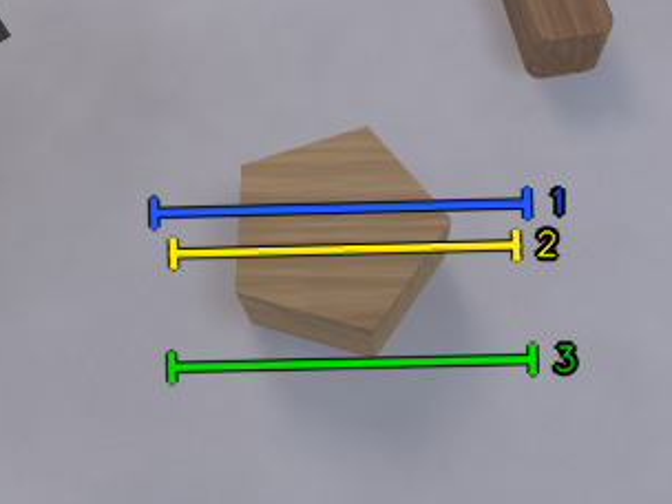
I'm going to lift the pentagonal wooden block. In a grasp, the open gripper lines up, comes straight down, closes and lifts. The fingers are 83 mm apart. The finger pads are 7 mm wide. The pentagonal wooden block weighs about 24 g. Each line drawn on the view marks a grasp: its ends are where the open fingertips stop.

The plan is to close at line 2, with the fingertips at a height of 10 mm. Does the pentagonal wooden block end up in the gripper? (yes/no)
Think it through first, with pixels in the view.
Open fingertips: (173, 253) and (516, 245)
Way in: clear.
The fingers overlap it by 14 mm from their tips.
Width at the pads: 47 mm
Once gripped, the pads press on it head-on.
Weight: about 24 g
Center of mass: (336, 243), 4 mm horizontally from the middle of where it's gripped
The pads can hold that.
Answer: yes
